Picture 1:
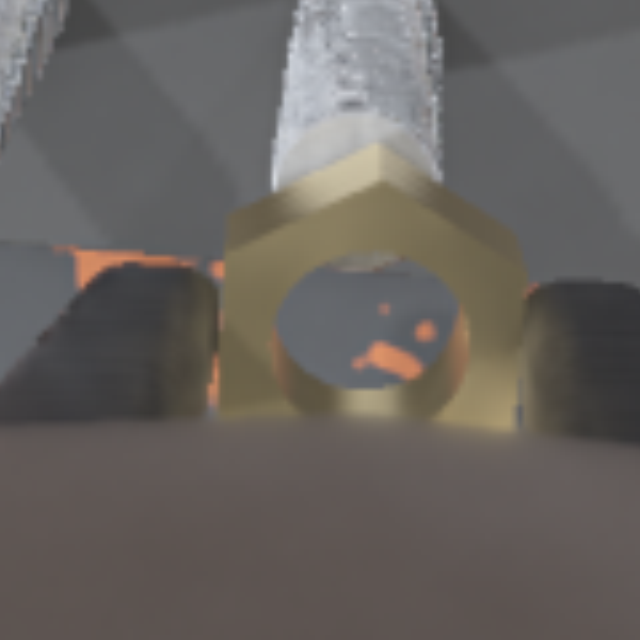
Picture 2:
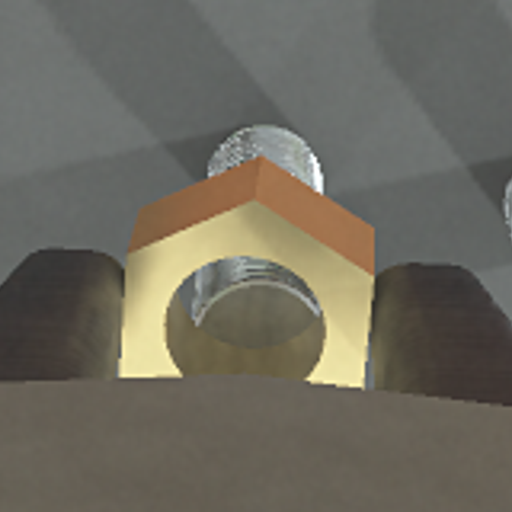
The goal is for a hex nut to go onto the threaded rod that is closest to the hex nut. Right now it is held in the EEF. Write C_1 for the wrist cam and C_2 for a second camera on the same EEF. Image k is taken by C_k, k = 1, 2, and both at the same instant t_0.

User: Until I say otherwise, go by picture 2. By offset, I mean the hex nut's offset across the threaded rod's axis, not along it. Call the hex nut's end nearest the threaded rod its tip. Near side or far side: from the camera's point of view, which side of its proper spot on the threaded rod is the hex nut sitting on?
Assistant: Near side

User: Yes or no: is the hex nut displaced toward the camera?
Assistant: Yes

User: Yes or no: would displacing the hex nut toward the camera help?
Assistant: No

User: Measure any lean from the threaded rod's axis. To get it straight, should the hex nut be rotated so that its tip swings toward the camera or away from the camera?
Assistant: Away from the camera

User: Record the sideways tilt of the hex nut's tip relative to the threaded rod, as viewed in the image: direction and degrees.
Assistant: Right, 3°

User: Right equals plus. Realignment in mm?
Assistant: 1 mm

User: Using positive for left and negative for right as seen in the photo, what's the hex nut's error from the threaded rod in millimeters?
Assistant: +1 mm

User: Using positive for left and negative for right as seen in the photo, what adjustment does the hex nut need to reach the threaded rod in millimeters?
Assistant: -1 mm
